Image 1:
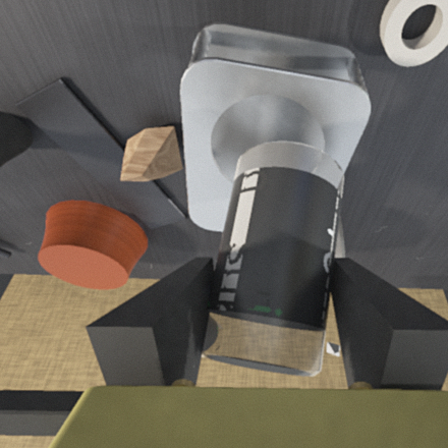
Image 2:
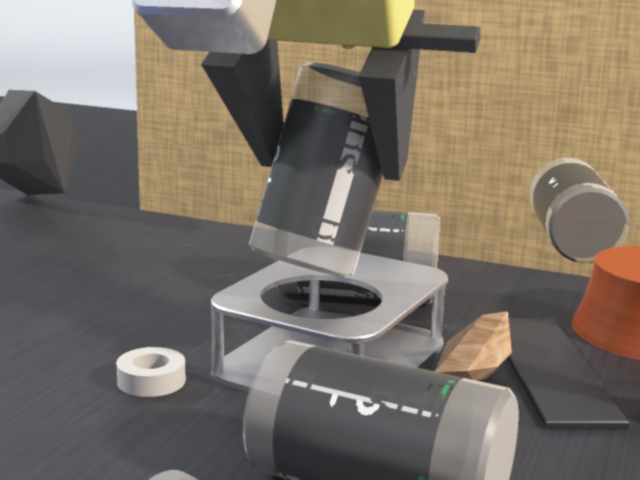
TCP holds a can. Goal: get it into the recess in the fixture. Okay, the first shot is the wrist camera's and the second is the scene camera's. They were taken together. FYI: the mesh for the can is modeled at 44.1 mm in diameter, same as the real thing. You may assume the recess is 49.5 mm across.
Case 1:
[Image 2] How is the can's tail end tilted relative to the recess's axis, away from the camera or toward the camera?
away
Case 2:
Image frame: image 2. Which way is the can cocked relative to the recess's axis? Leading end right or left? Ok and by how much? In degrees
15° left
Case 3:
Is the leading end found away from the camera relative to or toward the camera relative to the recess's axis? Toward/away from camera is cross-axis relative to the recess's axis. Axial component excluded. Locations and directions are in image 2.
away
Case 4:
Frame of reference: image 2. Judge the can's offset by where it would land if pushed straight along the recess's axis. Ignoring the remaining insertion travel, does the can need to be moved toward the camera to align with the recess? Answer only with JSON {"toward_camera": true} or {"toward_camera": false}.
{"toward_camera": true}
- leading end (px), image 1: (290, 171)
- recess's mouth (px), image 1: (267, 151)
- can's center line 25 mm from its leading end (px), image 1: (281, 227)
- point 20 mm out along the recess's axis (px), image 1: (266, 183)
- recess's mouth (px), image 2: (321, 295)
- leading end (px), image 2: (300, 263)
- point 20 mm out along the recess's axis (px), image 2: (323, 248)
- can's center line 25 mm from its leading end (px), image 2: (317, 204)
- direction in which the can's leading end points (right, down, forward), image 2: [-0.28, 0.96, 0.03]
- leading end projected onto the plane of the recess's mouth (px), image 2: (299, 291)
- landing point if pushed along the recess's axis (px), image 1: (289, 153)
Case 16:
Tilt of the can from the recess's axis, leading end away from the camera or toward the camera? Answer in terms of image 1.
toward
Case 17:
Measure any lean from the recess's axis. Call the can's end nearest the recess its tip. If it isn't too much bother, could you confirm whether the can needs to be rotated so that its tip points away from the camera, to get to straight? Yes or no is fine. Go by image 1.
Yes
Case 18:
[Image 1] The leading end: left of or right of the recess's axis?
right
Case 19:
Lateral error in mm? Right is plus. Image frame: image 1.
9.8 mm
